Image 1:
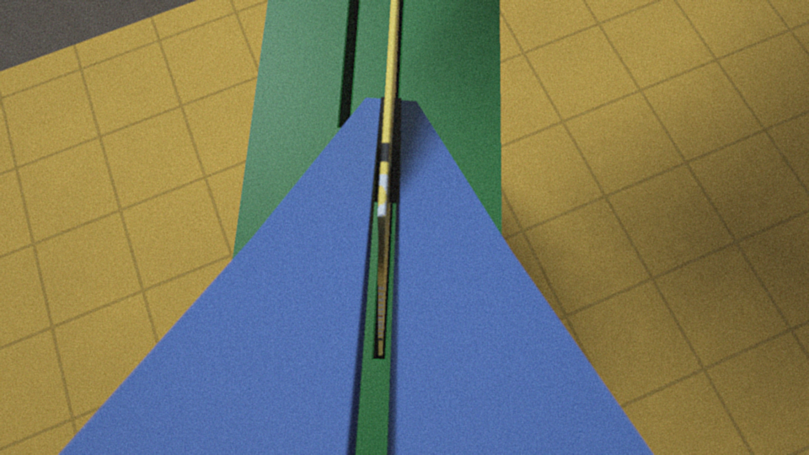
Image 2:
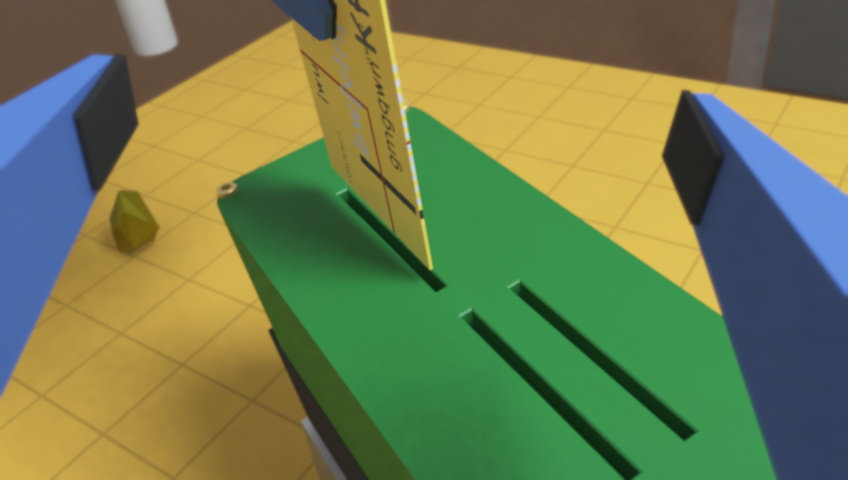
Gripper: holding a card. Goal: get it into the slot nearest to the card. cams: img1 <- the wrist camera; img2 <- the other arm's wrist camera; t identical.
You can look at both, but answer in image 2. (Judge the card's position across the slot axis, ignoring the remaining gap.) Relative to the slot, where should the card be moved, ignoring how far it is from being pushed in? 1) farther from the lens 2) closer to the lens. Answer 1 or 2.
2
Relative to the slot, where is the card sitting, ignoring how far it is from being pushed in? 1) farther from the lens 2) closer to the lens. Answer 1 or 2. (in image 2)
1
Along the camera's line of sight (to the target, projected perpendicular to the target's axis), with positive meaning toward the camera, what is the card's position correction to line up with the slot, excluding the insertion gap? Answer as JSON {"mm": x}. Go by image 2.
{"mm": 1.0}
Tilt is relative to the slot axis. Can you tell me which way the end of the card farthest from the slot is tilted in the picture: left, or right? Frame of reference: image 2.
Right
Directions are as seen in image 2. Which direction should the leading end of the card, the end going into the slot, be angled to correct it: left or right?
right
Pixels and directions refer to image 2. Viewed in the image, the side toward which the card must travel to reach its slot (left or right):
Right
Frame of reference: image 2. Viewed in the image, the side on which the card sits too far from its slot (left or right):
Left
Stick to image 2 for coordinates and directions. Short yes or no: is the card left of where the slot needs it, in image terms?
Yes
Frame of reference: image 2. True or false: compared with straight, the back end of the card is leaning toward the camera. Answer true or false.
true
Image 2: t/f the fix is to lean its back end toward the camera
false
